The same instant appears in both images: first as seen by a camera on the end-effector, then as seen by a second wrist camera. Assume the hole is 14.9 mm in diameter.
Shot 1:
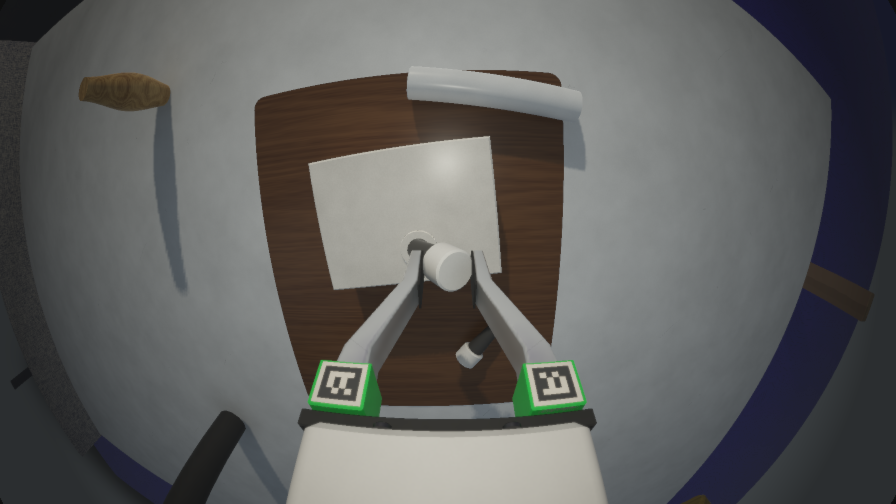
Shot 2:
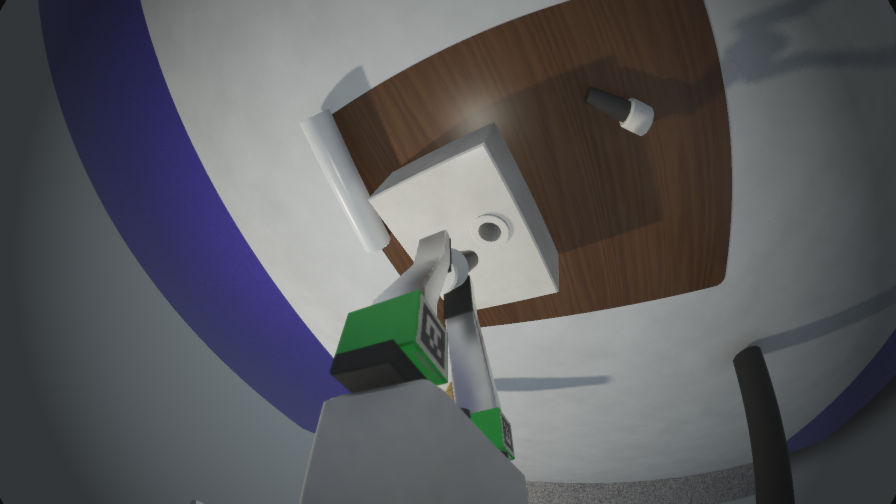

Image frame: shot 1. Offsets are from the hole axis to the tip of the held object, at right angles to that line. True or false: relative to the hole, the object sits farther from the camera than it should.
False
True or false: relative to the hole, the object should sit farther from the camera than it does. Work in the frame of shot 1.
True
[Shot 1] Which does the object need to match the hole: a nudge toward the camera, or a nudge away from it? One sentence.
It needs a nudge away from the camera.
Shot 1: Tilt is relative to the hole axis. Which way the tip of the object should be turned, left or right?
It should be turned to the right.
